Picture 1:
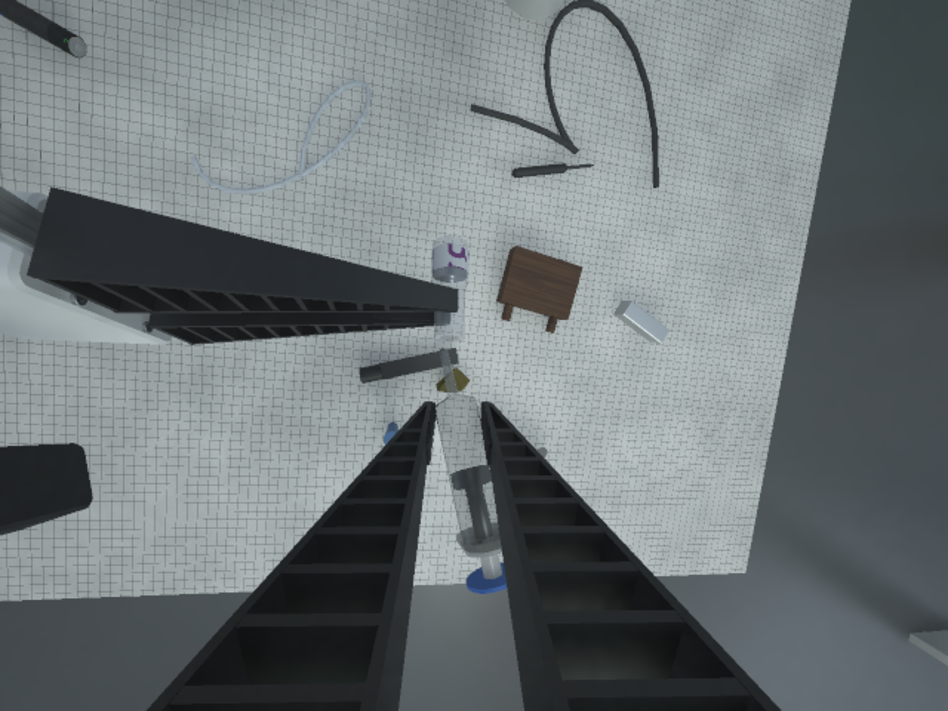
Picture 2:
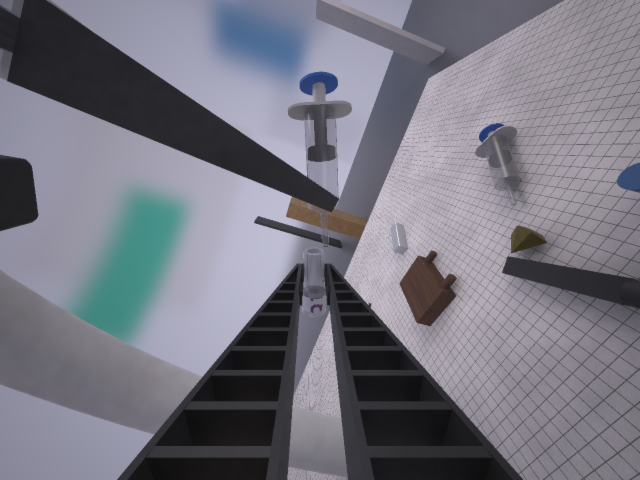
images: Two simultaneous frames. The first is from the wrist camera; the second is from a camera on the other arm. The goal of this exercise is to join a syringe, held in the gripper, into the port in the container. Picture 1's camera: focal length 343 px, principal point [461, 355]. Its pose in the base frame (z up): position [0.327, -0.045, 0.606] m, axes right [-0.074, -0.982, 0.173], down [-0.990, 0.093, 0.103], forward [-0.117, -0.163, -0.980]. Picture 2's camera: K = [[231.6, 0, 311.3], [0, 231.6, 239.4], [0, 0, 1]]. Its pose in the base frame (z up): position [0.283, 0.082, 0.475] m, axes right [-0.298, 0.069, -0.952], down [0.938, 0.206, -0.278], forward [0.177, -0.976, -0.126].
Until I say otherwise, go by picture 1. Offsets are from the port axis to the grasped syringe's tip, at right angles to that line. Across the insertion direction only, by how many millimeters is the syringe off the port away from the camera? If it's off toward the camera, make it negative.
+6.8 mm

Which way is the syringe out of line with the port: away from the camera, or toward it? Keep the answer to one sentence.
It is out of line away from the camera.

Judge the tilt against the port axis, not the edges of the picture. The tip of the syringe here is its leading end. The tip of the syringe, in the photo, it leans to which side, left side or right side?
left

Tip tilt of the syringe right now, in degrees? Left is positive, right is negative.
+13°

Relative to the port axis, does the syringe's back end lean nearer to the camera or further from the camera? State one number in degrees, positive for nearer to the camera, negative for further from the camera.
+1
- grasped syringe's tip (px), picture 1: [443, 349]
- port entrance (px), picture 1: [449, 338]
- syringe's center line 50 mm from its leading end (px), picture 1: [467, 457]
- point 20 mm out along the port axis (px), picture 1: [449, 382]
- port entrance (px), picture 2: [314, 251]
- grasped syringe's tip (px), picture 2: [325, 246]
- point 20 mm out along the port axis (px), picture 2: [314, 221]
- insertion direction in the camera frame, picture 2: [0.00, 0.94, 0.33]
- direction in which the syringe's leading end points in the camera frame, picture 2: [0.05, 0.99, 0.11]
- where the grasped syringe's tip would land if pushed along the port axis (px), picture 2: [325, 252]
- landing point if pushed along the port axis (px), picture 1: [443, 341]
